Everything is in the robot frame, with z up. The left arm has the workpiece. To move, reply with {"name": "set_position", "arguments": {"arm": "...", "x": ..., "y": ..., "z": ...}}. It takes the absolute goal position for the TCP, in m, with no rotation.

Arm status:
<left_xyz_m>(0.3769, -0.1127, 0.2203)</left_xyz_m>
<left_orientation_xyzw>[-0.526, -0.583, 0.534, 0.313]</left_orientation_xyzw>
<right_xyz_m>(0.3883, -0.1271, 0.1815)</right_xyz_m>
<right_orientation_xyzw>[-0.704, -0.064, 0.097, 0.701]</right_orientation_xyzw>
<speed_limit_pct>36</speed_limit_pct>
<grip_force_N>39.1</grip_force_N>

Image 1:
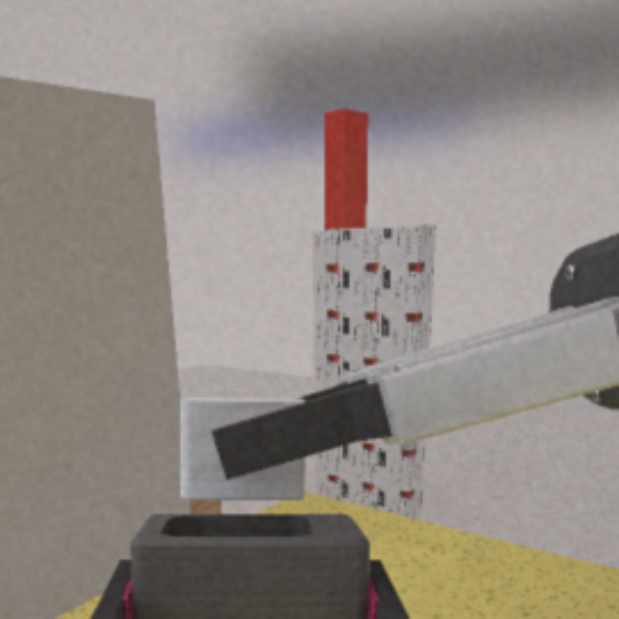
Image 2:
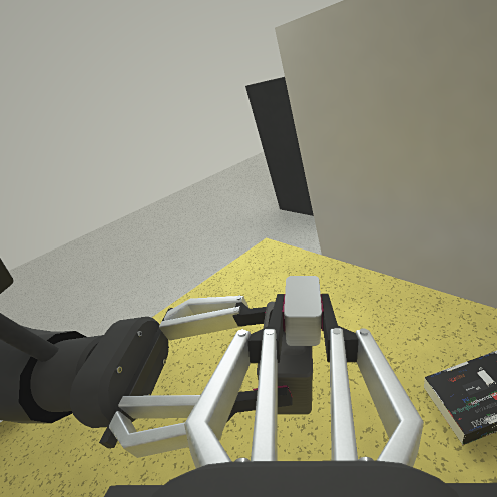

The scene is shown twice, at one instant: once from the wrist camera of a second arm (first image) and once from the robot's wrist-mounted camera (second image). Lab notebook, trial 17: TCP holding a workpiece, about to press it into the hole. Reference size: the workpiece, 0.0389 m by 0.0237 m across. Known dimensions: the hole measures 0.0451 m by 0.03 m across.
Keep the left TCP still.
{"name": "set_position", "arguments": {"arm": "left", "x": 0.3769, "y": -0.1127, "z": 0.2203}}
